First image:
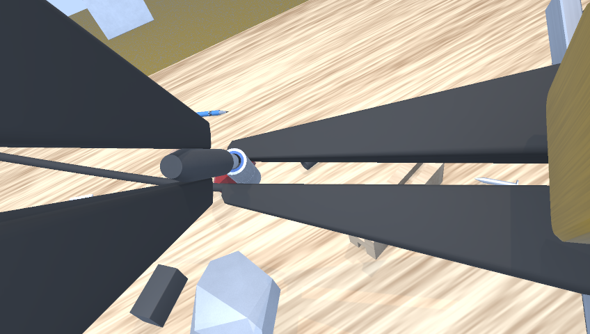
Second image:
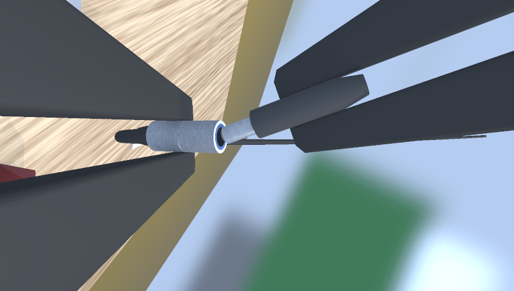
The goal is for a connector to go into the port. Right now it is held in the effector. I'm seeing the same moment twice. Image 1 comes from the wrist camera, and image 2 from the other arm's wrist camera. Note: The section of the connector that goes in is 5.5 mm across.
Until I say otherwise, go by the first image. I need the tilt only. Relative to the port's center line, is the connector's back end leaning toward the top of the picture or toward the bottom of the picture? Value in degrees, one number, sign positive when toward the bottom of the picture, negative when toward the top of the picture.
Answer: 19.0
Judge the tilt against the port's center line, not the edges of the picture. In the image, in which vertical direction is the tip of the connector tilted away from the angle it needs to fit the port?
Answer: Up
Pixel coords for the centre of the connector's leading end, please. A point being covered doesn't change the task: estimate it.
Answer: [232, 161]
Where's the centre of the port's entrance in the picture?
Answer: [233, 161]
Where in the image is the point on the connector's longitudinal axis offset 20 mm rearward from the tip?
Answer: [210, 163]
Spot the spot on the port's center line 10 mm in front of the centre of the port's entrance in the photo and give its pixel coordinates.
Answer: [224, 152]
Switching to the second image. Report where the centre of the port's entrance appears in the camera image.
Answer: [220, 136]
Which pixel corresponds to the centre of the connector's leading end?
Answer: [223, 136]
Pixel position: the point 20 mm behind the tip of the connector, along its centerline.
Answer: [284, 114]
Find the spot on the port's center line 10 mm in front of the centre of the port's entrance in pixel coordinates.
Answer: [251, 137]
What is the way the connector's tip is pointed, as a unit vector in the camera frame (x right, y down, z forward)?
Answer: [-0.90, 0.31, 0.31]
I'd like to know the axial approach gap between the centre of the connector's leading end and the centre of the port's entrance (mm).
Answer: 1.0
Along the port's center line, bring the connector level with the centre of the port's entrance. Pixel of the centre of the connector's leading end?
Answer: [220, 136]
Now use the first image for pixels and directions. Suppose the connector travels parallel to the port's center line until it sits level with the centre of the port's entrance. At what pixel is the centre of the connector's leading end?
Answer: [233, 162]
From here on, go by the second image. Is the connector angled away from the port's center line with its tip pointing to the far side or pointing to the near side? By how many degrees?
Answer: 0.2° to the far side
